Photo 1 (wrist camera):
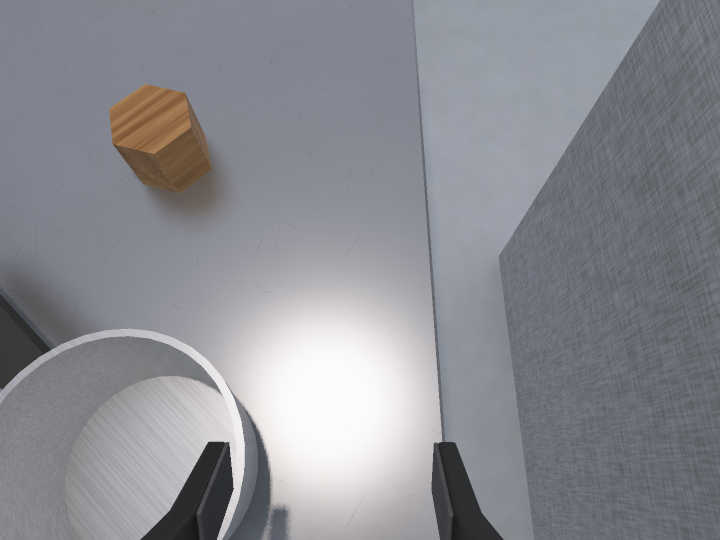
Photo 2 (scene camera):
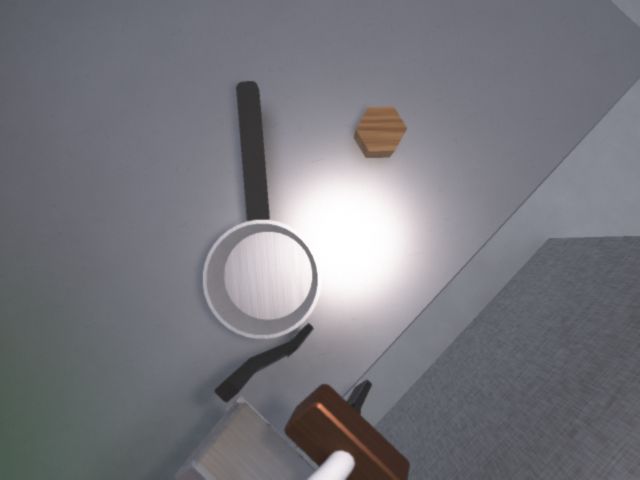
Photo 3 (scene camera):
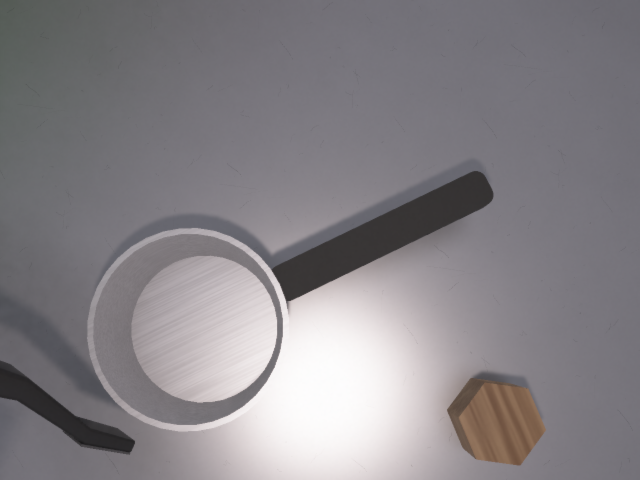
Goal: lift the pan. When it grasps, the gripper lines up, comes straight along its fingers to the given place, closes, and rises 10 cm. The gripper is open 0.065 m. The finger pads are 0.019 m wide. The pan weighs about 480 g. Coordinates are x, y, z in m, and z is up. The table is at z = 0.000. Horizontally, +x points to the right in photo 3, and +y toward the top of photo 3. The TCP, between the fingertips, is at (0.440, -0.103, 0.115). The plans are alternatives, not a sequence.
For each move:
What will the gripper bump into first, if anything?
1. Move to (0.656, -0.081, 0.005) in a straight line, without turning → The hexagonal block
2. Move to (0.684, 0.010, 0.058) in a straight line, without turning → Nothing
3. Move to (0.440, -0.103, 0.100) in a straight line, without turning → Nothing
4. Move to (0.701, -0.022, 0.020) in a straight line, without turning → The hexagonal block
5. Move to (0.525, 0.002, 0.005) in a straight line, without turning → The pan
